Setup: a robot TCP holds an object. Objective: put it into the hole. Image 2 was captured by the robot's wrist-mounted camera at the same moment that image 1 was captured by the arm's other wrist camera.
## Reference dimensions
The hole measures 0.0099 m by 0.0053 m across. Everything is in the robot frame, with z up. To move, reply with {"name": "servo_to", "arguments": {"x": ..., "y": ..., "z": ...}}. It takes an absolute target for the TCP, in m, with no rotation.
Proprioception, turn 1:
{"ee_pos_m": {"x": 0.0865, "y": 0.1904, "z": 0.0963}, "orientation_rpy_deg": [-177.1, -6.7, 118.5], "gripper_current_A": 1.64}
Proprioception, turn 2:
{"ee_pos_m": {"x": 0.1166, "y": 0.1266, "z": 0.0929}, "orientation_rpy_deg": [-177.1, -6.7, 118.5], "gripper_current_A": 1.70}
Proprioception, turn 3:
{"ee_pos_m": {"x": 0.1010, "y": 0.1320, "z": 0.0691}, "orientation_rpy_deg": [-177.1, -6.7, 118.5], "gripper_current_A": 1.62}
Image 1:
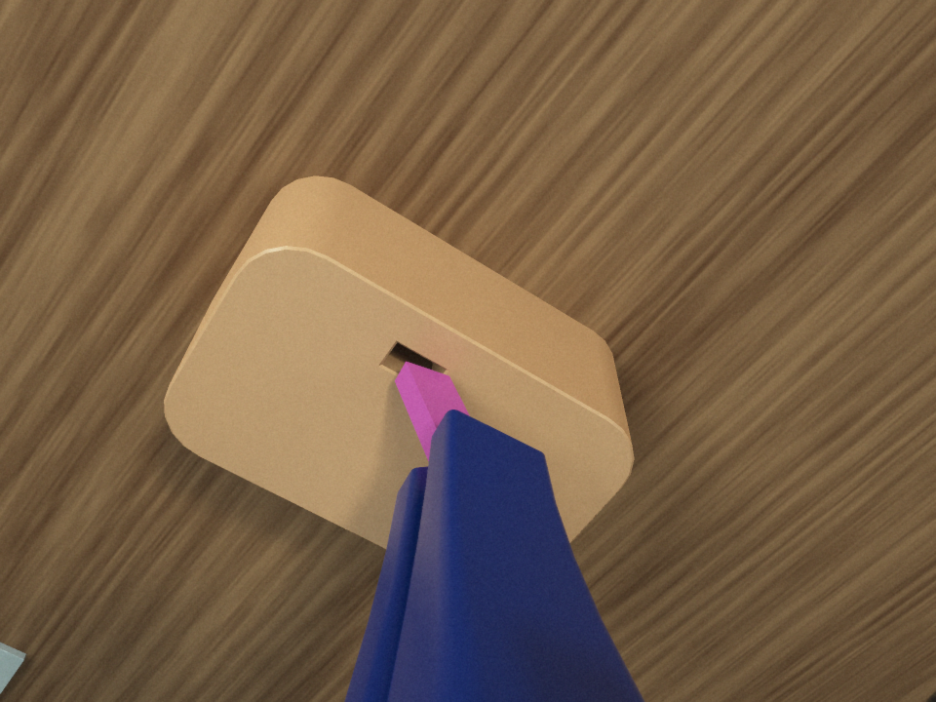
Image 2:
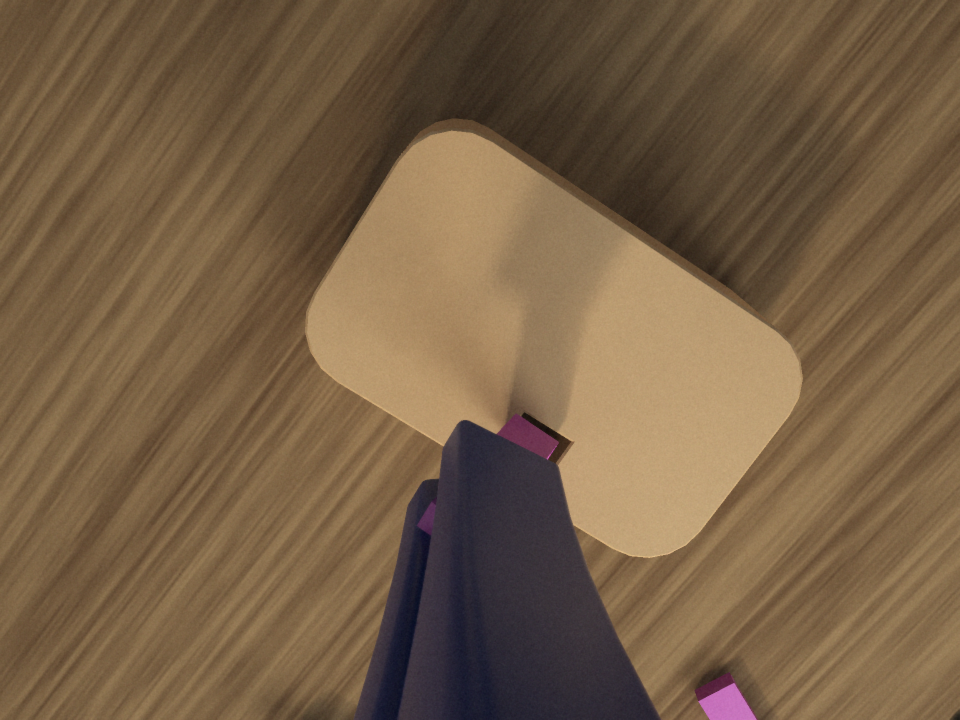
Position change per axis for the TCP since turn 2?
{"x": -0.0156, "y": 0.0054, "z": -0.0238}
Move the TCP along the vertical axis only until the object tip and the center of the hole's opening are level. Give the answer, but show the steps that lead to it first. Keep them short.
Now at {"x": 0.1010, "y": 0.1320, "z": 0.0691}
Move by {"x": 0.0000, "y": 0.0000, "z": -0.0016}
x: 0.1010 + 0.0000 = 0.1010
y: 0.1320 + 0.0000 = 0.1320
z: 0.0691 - 0.0016 = 0.0675
Answer: {"name": "servo_to", "arguments": {"x": 0.1010, "y": 0.1320, "z": 0.0675}}
